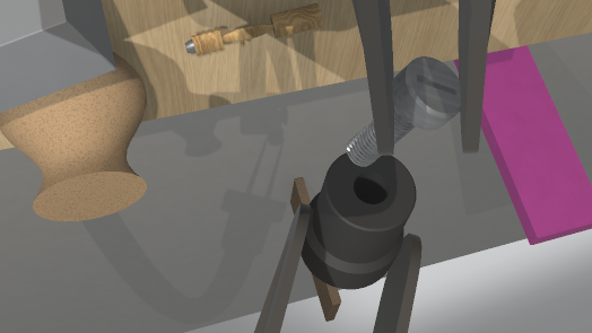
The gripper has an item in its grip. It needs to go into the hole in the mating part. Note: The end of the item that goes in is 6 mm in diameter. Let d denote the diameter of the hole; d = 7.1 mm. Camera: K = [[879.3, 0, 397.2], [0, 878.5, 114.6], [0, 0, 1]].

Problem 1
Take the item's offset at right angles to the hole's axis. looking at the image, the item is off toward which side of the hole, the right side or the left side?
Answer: the left side

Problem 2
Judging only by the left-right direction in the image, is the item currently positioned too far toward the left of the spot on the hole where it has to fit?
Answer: Yes

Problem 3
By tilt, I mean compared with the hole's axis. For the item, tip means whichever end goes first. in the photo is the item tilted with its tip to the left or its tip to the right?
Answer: left

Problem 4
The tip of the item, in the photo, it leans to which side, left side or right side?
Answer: left
